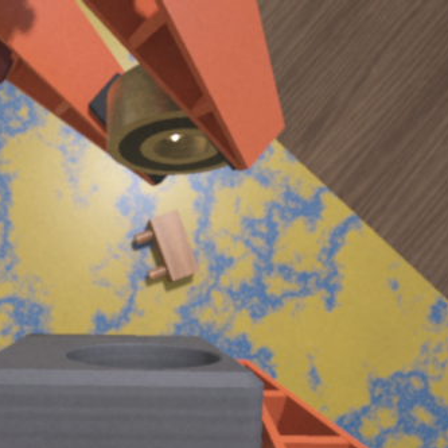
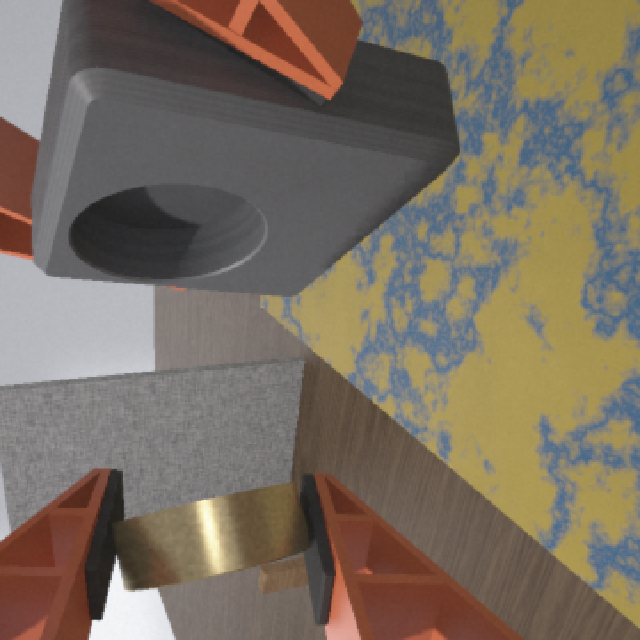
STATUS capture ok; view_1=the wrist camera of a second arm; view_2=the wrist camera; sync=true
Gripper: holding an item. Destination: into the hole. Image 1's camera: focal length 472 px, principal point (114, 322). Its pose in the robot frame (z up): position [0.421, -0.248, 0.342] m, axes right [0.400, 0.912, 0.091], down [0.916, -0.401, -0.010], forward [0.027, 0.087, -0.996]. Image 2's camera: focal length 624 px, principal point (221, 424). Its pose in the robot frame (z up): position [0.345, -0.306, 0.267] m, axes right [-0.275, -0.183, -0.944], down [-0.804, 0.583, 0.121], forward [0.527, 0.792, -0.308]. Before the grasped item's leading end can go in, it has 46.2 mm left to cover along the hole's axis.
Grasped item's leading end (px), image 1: (181, 147)
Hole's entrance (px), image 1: (142, 353)
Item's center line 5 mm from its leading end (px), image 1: (181, 126)
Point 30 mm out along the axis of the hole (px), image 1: (145, 216)
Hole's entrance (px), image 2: (169, 240)
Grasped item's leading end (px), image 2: (204, 503)
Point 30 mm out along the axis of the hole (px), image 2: (180, 404)
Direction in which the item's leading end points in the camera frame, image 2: [-0.22, -0.96, 0.15]
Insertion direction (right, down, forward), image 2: [-0.08, -0.98, 0.19]
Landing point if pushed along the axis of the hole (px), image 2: (186, 264)
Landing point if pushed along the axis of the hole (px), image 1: (176, 350)
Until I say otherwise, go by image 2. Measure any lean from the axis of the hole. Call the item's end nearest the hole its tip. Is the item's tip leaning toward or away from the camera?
It's leaning toward the camera.
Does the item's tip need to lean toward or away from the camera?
It needs to lean away from the camera.
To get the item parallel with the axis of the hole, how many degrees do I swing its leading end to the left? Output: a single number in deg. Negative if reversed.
-8
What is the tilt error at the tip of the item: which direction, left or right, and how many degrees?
Left, 8°
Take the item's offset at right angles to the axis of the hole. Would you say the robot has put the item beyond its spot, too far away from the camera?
Yes
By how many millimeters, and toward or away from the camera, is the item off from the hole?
10 mm away from the camera.
